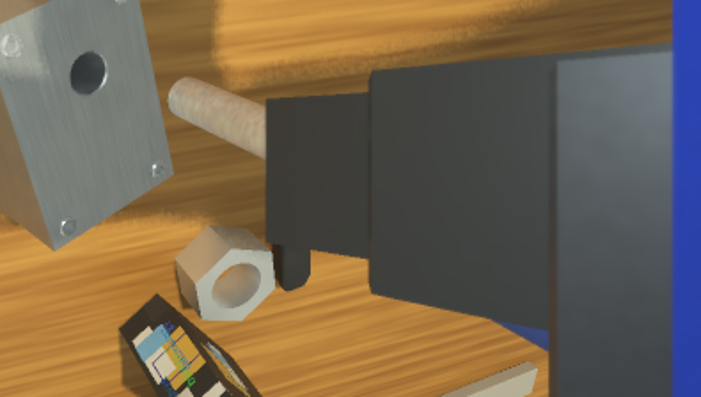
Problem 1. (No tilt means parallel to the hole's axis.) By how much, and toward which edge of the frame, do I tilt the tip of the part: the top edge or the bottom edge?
4° toward the bottom edge
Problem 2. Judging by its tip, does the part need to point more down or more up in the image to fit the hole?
down
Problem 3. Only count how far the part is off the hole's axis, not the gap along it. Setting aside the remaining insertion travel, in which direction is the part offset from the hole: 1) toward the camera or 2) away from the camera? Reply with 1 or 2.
1
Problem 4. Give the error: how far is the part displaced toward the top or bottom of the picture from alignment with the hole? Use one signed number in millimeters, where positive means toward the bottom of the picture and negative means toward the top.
-2 mm
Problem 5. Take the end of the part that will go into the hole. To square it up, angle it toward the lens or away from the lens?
Toward the lens
